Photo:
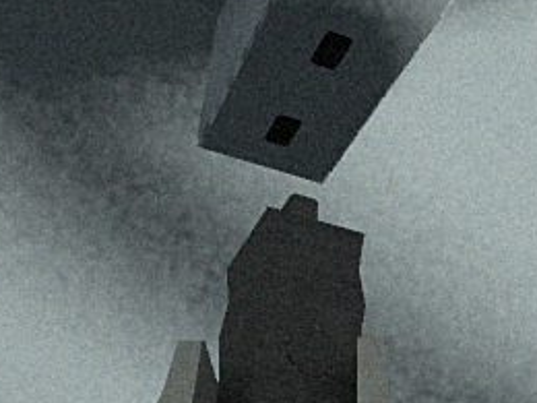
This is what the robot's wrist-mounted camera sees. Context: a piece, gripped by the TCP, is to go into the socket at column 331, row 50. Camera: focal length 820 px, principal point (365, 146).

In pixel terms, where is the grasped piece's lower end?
(296, 209)

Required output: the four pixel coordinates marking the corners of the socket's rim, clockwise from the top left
(327, 29), (354, 39), (334, 71), (308, 62)

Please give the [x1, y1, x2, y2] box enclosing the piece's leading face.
[273, 191, 320, 226]

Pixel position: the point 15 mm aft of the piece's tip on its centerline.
(290, 309)

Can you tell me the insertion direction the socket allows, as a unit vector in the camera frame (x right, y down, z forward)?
[-0.01, -0.74, 0.67]

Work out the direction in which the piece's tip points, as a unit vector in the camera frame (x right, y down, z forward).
[-0.01, -0.74, 0.67]

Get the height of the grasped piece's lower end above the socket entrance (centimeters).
2.2

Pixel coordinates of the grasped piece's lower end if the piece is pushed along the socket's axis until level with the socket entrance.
(303, 94)

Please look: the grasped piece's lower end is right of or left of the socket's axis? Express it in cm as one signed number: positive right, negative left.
-0.4

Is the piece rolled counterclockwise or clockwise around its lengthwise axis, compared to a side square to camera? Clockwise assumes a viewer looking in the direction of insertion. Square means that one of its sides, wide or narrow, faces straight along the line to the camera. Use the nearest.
Clockwise

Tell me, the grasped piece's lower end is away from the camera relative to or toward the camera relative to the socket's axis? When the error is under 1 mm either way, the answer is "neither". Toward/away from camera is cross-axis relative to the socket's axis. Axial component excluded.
Away

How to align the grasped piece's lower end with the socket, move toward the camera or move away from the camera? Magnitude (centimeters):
0.9 cm toward

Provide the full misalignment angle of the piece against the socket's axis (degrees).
0.1
